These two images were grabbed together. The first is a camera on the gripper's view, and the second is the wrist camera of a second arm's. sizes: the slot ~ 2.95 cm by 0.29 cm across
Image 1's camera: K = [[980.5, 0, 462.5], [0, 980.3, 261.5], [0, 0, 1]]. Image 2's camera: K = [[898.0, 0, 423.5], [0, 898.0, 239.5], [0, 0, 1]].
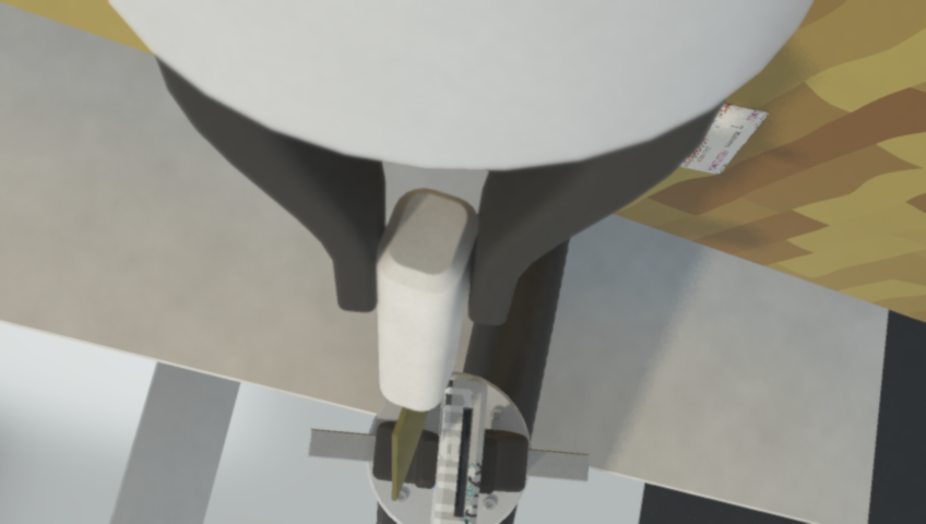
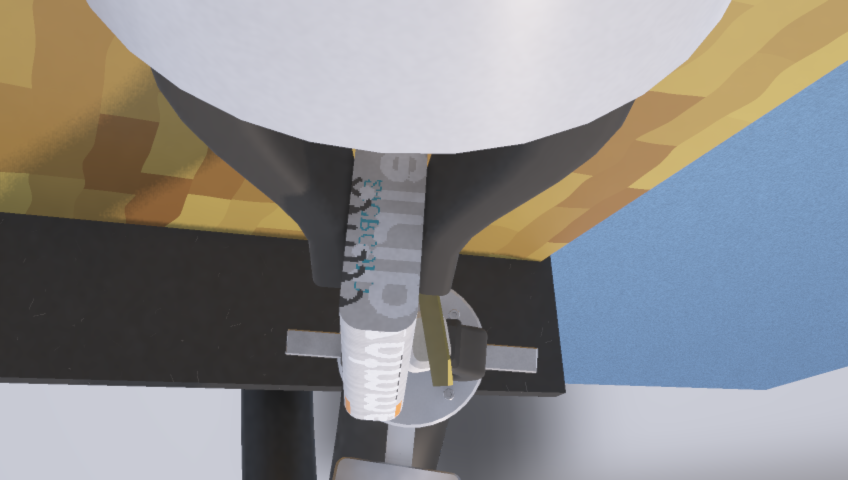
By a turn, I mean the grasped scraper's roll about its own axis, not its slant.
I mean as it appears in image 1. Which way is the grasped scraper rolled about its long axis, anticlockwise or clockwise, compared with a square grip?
Clockwise

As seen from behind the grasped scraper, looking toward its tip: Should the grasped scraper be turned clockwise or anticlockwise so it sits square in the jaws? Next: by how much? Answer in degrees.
Anticlockwise, 13.7°
